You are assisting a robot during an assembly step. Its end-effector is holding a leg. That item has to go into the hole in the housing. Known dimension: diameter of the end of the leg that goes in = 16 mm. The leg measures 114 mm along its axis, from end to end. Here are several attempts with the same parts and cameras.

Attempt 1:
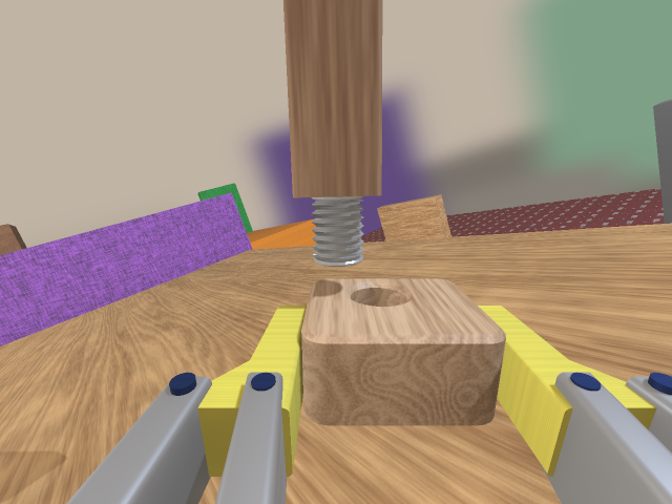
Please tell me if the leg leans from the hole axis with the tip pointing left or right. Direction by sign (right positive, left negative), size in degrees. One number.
+1
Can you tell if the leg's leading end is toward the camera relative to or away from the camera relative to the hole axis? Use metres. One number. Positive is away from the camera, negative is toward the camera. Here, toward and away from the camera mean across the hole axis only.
+0.0026
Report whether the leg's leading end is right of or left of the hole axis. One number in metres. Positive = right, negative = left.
-0.0126

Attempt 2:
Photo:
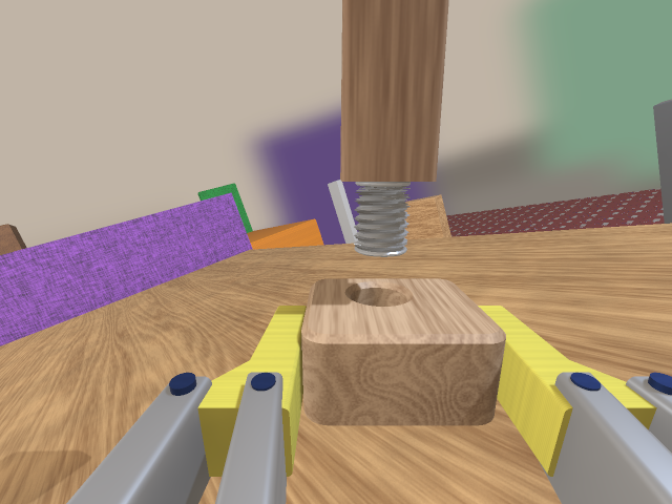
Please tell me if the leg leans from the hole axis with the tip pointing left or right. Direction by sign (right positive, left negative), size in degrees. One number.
0
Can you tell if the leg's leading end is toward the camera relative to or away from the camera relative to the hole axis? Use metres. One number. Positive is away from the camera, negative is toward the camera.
0.0000
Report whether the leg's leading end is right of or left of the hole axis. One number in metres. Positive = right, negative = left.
0.0000

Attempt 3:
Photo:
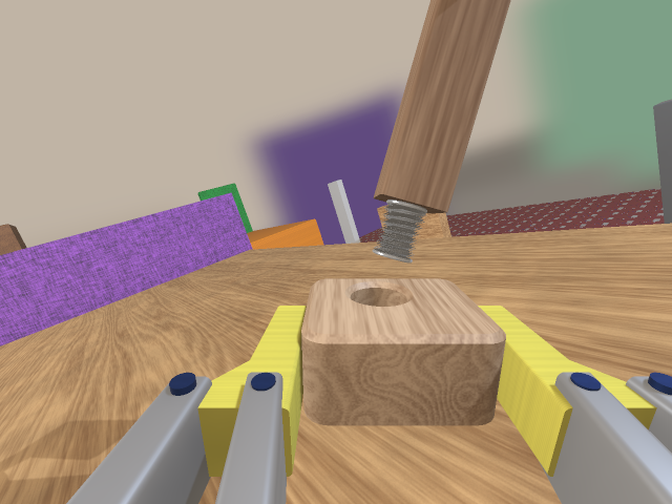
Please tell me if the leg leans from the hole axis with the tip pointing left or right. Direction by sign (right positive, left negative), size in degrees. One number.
-14
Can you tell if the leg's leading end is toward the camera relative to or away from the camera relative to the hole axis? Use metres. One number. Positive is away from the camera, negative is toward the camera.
+0.0244
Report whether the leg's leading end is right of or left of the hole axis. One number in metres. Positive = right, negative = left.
+0.0039

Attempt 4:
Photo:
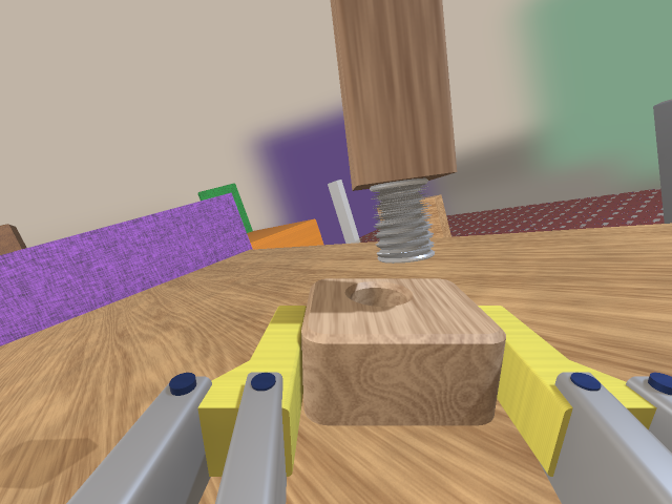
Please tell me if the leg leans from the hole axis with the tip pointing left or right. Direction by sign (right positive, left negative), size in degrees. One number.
+9
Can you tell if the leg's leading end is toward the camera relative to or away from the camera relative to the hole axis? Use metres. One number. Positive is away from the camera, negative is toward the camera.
-0.0062
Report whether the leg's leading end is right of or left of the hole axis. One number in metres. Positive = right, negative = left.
+0.0073

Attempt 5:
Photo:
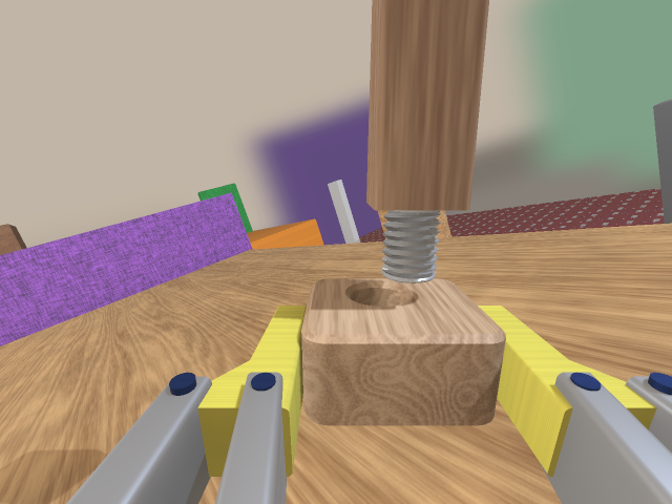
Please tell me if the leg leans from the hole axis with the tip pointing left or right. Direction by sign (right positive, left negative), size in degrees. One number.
0
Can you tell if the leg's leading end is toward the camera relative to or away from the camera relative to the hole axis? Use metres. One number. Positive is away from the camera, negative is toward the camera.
-0.0010
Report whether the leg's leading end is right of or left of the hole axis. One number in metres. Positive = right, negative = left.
+0.0085

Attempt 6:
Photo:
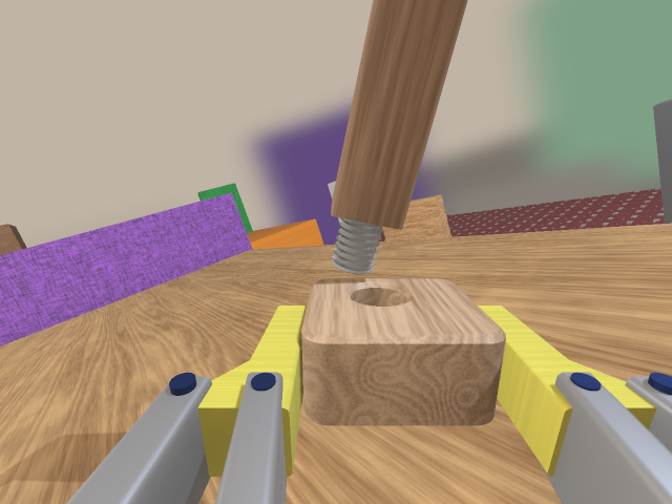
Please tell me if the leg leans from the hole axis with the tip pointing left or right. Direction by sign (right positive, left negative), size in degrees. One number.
-12
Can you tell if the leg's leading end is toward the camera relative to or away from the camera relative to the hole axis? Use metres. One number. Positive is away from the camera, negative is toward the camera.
+0.0212
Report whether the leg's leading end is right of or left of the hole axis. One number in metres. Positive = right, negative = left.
-0.0093

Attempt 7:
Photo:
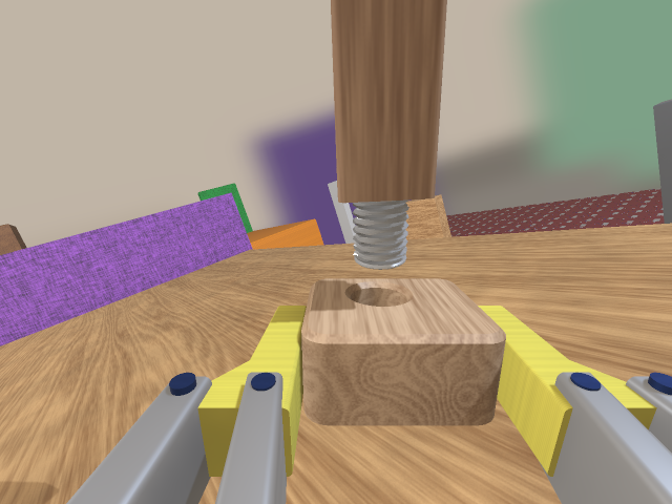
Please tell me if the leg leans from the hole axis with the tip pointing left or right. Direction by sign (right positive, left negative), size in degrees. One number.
+2
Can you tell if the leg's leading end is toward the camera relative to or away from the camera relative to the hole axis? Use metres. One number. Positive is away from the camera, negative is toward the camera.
-0.0001
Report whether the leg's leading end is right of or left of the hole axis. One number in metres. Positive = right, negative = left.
0.0000

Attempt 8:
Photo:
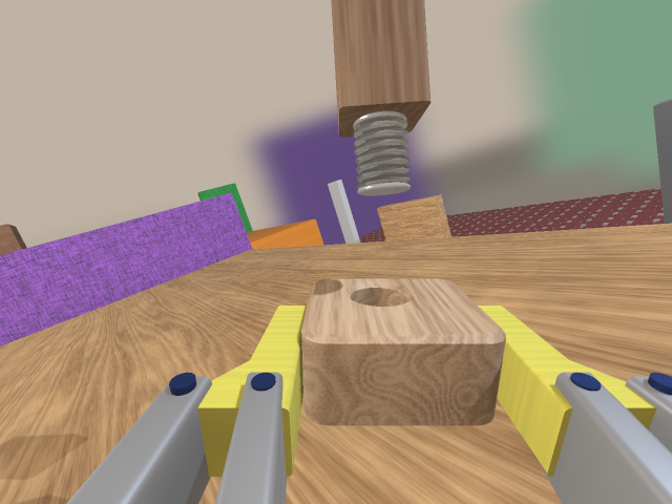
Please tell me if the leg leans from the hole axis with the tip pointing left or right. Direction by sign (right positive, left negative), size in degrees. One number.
+6
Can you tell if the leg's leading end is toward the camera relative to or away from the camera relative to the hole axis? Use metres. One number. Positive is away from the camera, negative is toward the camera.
+0.0030
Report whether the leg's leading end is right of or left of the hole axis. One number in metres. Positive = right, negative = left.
+0.0004
